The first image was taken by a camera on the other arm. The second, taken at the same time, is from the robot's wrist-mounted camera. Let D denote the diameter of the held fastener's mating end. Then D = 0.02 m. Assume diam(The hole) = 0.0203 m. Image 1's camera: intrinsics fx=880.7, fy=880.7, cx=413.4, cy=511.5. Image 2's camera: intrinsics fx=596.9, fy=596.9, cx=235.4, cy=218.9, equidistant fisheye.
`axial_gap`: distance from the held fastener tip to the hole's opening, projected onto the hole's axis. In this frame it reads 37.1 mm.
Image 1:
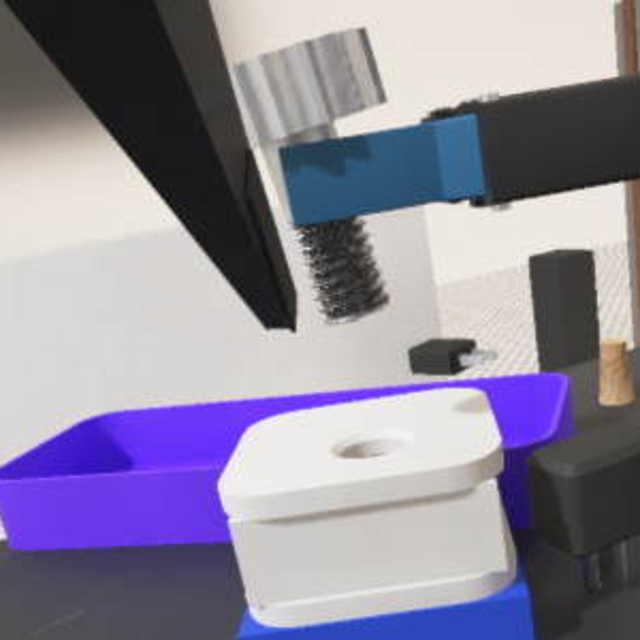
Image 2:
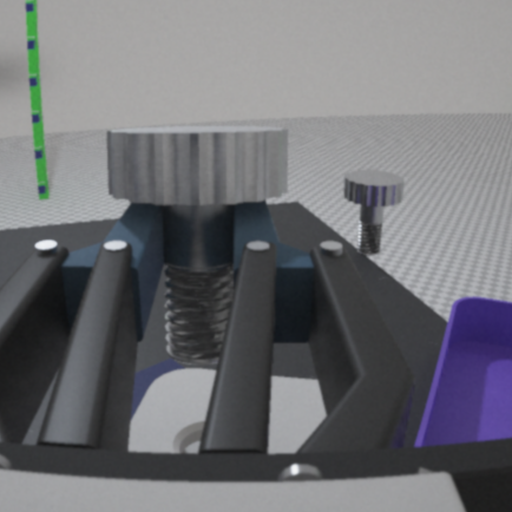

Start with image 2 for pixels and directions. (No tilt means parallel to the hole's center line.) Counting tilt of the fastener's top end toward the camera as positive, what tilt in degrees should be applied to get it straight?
9°

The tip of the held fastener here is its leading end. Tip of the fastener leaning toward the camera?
Yes

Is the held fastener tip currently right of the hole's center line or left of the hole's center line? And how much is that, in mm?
left, 2 mm

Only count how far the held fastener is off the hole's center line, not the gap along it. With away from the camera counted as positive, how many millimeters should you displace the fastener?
2 mm

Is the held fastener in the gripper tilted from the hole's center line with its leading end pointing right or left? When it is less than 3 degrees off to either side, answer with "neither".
neither

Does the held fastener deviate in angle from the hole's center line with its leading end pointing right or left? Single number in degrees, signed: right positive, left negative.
0

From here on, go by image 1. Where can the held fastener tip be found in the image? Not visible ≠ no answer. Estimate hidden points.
[357, 313]

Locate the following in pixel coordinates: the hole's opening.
[372, 443]

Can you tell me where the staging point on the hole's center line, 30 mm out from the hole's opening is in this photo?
[353, 340]

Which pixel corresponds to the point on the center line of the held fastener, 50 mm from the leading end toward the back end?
[291, 119]

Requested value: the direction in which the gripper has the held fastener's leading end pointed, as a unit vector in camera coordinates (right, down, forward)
[0.30, 0.87, 0.40]

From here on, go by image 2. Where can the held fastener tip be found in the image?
[201, 352]

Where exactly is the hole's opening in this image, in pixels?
[210, 443]

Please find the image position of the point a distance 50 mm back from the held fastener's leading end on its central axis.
[197, 178]

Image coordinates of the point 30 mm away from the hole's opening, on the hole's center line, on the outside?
[208, 367]

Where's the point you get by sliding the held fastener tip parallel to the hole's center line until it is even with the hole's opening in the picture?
[204, 448]

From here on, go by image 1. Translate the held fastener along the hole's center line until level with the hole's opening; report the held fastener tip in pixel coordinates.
[381, 443]
